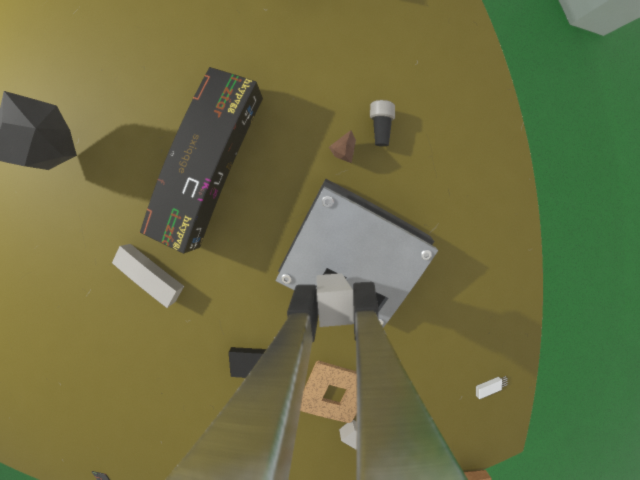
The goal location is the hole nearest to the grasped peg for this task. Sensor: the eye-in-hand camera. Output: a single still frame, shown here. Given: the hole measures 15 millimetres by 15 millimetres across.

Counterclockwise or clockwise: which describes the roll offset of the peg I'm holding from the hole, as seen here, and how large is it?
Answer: Counterclockwise, 32°.
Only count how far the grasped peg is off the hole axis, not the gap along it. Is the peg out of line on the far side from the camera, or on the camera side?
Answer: On the camera side, 2.0 mm.
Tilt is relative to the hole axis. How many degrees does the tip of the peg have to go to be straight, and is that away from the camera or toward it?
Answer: 19°, toward the camera
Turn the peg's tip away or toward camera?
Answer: toward
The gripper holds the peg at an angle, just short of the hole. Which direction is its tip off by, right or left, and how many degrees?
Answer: Left, 4 degrees
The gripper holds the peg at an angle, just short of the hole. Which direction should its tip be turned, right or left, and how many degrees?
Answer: Right, 4 degrees
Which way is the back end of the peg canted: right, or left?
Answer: It's canted right.
